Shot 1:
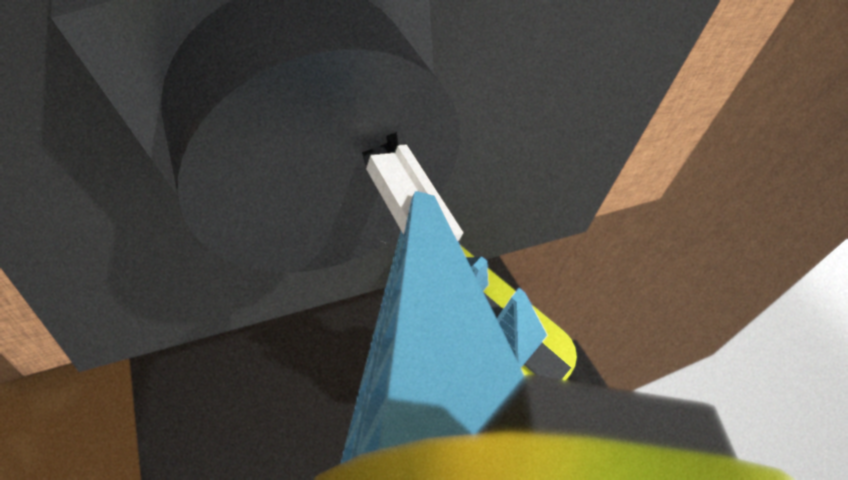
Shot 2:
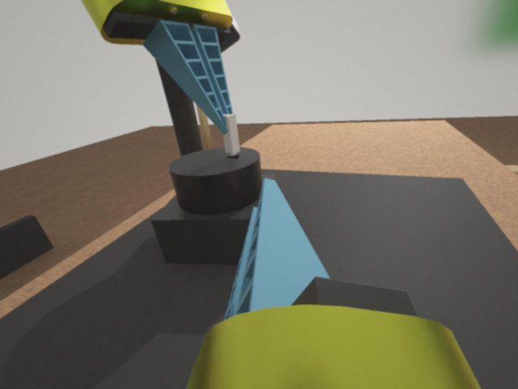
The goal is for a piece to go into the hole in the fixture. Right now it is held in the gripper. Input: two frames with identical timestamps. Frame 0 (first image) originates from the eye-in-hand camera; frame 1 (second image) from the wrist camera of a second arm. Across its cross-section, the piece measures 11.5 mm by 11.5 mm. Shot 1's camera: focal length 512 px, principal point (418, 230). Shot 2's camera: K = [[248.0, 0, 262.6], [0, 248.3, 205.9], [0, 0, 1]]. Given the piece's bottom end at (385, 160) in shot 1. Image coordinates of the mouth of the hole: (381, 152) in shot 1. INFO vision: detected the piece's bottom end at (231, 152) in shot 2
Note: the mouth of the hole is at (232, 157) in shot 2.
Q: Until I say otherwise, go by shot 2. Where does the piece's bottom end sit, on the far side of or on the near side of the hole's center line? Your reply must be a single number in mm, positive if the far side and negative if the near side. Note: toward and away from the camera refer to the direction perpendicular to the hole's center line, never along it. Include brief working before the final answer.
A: Shot 2: tip at (231, 152), hole at (232, 157)
Shot 1: tip at (385, 160), hole at (381, 152)
Let g be the gap along the axis, d the offset away from shot 2's camera, and s the offset to the right in shot 2
s ≈ -0.2 mm
In shot 2 it looks 4.6 mm out along the axis: 0.96 g + 0.28 d = 4.6
In shot 1 it looks 2.7 mm out along the axis: 0.72 g - 0.7 d - 0.03 s = 2.7
Solving: g = 4.5 mm, d = 0.8 mm
Final answer: 0.8
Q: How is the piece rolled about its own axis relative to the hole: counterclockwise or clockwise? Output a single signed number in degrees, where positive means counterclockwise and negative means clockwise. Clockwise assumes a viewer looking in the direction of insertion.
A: -23
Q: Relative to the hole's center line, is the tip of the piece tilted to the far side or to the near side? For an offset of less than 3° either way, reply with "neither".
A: Far side
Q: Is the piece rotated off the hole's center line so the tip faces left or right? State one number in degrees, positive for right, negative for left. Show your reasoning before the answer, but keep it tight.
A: Tip at (231, 152)
30 mm back along its center line: (227, 121)
If it were straight, that would be at (227, 120)
The difference has a component of 0.4 px right
At about 1.08 px/mm, that's 0.4 / 1.08 = 0.4 mm
Its rear end leans asin(0.4 / 30) = 1° that way, so its tip points left
Final answer: -1
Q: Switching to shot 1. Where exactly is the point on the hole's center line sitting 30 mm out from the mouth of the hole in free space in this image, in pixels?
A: (419, 219)
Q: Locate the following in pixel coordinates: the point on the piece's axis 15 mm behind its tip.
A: (406, 195)
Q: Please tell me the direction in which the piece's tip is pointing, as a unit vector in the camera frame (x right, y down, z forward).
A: [-0.44, -0.75, 0.49]
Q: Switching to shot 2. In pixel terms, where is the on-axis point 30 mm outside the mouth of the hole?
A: (228, 126)
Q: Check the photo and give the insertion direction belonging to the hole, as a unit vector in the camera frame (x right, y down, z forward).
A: [0.09, 0.88, 0.47]
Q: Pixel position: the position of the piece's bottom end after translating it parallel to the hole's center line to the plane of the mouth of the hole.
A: (232, 156)
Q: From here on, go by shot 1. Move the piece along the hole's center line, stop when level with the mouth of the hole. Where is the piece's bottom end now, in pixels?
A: (379, 151)
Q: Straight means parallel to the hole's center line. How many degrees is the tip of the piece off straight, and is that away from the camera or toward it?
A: 5°, toward the camera
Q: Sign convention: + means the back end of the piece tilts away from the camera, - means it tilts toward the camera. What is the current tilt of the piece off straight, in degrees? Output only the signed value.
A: +5
